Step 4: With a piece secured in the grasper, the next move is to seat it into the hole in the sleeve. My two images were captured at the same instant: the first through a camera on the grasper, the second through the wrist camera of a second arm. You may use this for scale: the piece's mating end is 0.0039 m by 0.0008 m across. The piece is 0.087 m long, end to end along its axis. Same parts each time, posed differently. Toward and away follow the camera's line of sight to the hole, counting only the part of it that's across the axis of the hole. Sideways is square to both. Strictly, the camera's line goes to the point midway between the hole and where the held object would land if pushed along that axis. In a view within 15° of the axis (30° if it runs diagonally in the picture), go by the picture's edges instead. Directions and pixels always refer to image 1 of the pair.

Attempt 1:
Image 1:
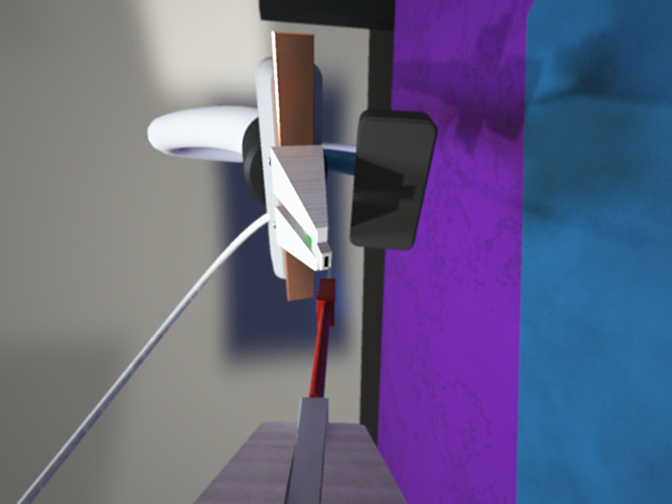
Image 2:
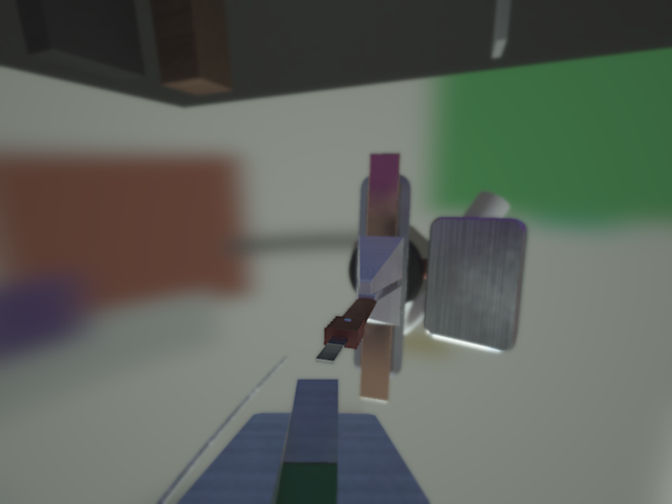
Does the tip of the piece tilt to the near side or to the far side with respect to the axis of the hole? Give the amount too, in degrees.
Far side, 19 degrees

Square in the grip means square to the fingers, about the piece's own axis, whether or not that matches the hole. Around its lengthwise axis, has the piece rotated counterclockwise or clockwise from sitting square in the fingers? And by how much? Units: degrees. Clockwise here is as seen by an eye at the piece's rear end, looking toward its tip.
0 degrees

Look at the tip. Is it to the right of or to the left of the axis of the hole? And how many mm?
Left, 0.4 mm
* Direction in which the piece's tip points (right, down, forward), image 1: [0.02, -0.34, 0.94]
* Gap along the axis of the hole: 7.2 mm

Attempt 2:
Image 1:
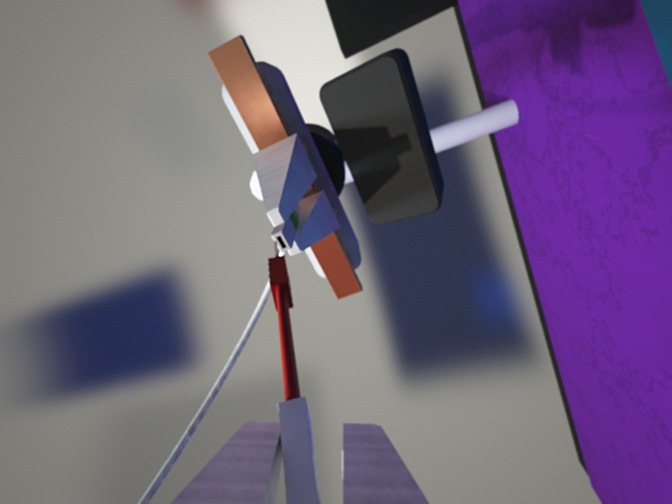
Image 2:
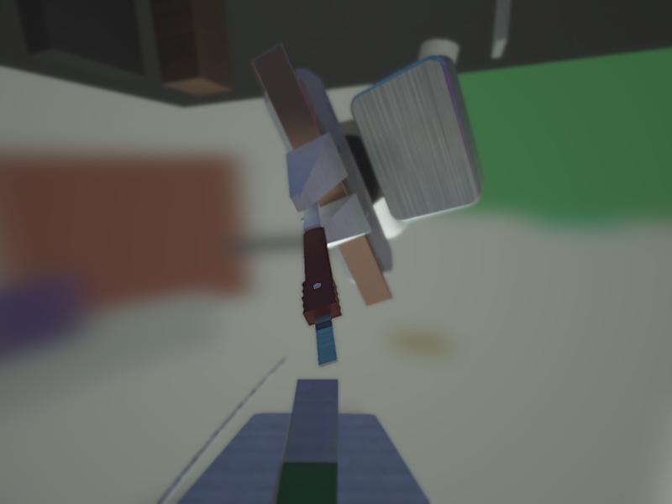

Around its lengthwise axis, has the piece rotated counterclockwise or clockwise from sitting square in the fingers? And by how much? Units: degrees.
Counterclockwise, 6 degrees

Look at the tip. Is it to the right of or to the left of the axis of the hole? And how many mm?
Left, 1.1 mm
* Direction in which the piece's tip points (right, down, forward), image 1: [-0.21, -0.49, 0.85]
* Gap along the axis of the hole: 5.7 mm

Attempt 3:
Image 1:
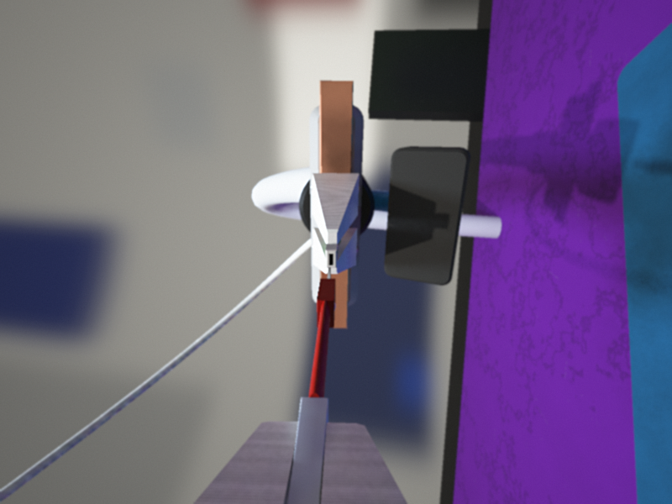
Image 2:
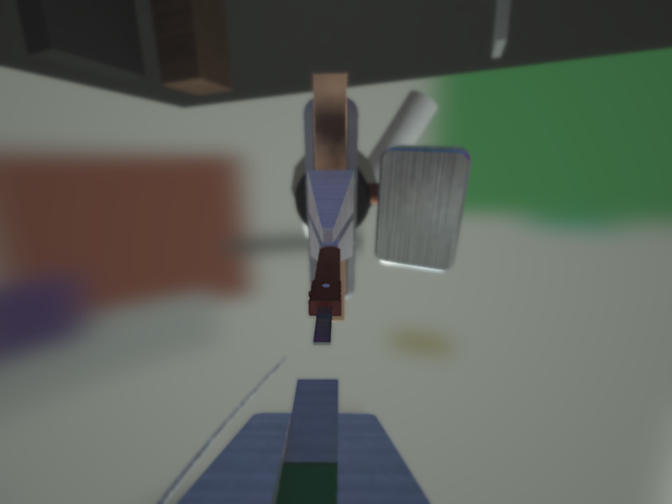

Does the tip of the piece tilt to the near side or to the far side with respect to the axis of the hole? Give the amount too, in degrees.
0 degrees

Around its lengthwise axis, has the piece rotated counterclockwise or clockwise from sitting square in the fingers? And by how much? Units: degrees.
0 degrees

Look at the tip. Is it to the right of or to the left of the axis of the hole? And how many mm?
0.0 mm
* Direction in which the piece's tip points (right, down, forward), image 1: [0.02, -0.34, 0.94]
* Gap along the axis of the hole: 11.8 mm

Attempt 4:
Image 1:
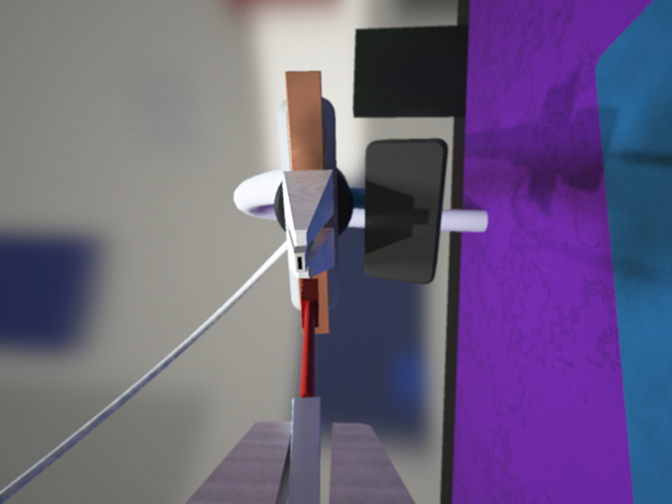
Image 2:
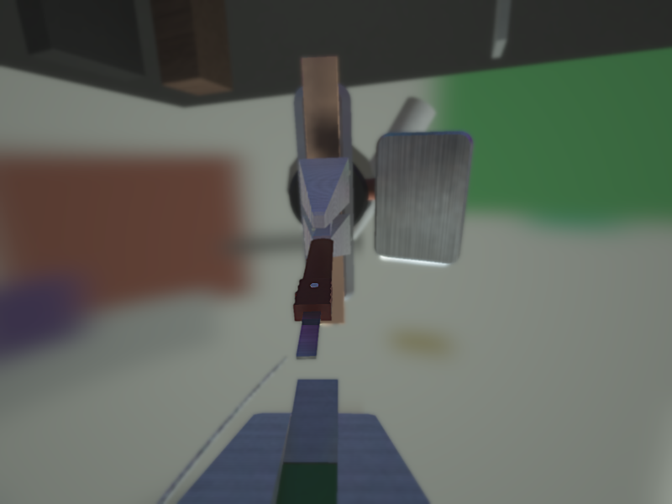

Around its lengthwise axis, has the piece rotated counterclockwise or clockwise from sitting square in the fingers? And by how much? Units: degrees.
0 degrees

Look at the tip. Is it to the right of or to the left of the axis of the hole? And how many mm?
Right, 4.2 mm
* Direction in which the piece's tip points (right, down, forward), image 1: [-0.06, -0.34, 0.94]
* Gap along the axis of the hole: 2.8 mm

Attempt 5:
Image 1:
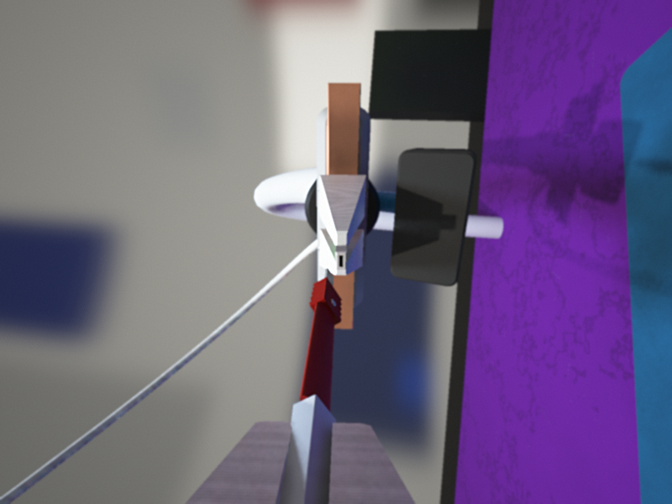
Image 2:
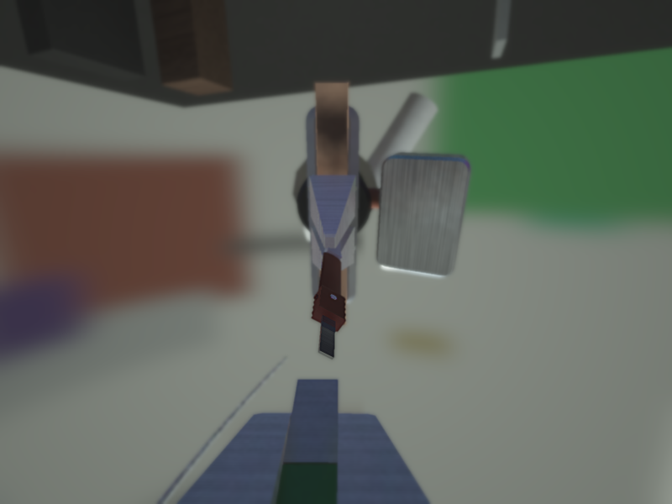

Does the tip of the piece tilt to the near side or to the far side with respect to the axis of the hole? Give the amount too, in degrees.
0 degrees

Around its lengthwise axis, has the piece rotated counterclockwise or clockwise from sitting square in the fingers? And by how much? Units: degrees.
Counterclockwise, 32 degrees

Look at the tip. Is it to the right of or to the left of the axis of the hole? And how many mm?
Left, 3.7 mm
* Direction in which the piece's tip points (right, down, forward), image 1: [0.02, -0.34, 0.94]
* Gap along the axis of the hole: 12.5 mm

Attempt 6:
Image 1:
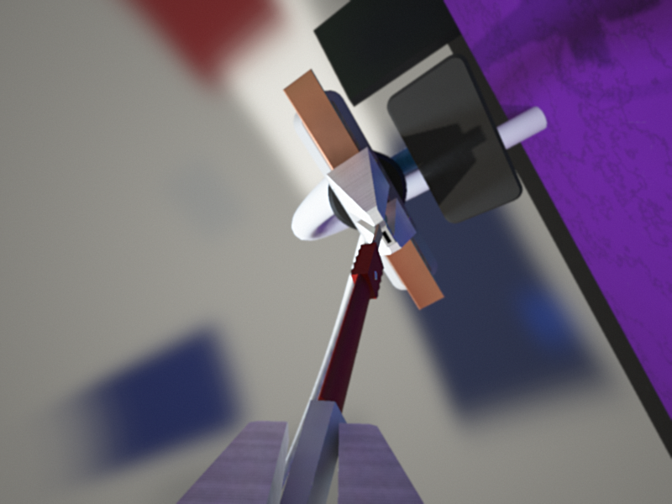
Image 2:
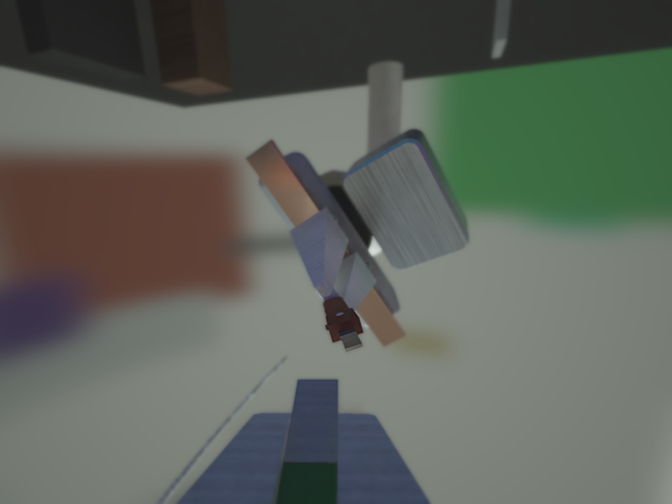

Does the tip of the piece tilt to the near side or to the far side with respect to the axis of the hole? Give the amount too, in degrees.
Near side, 9 degrees

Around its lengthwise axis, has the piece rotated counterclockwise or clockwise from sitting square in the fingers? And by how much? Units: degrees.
Counterclockwise, 19 degrees

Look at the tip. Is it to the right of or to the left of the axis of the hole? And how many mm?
Left, 1.0 mm
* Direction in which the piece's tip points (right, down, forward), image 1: [0.25, -0.57, 0.78]
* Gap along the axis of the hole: 10.5 mm
